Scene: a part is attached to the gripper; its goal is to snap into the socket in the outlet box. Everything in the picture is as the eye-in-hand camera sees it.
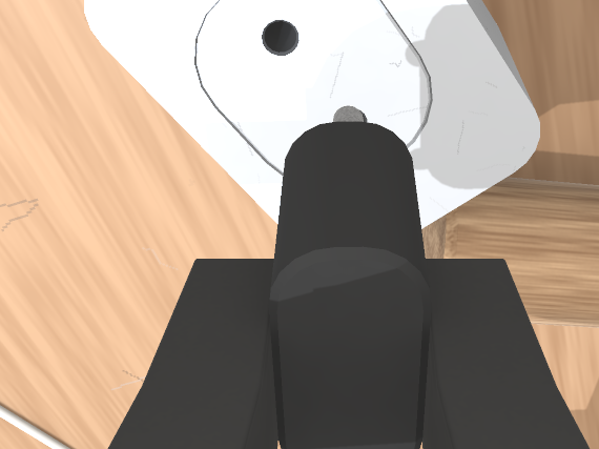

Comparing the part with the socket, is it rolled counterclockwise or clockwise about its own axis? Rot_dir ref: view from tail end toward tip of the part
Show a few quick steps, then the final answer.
Across its tip, its midline runs from (334, 178) to (362, 178)
Matched to the socket, that would run from (337, 185) to (359, 171)
So it's rolled about 36° clockwise
Answer: Clockwise
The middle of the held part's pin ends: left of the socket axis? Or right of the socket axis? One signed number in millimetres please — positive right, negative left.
3.0
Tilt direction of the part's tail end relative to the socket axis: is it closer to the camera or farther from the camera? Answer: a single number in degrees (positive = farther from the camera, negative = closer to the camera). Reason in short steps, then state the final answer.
If it were straight, the part would be seen about 34° from end-on
It's seen about 27° from end-on
Its tail end leans 34 - 27 = 7° closer to the camera, so its tip points farther from the camera
Answer: -7
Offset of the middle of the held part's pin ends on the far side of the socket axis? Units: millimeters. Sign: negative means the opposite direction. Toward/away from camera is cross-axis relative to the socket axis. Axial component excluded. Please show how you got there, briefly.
Tip at (348, 178), socket at (316, 82)
Gap along the axis ≈ 21.1 mm
Pushed straight in, it lands at (338, 108)
Its miss has a component of 28.1 px farther from the camera
Scale that way ≈ 5.55 px/mm
Offset = 28.1 / 5.55 = 5.1 mm
Answer: 5.1
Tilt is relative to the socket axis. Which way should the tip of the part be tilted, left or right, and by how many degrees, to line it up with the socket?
Left, 4 degrees
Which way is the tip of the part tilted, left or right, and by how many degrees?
Right, 4 degrees
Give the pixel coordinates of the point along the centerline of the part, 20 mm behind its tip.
(349, 248)
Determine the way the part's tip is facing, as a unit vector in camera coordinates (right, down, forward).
[-0.01, -0.64, 0.77]
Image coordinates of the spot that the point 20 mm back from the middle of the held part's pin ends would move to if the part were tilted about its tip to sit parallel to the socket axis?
(360, 260)
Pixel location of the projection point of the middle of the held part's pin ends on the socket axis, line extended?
(324, 152)
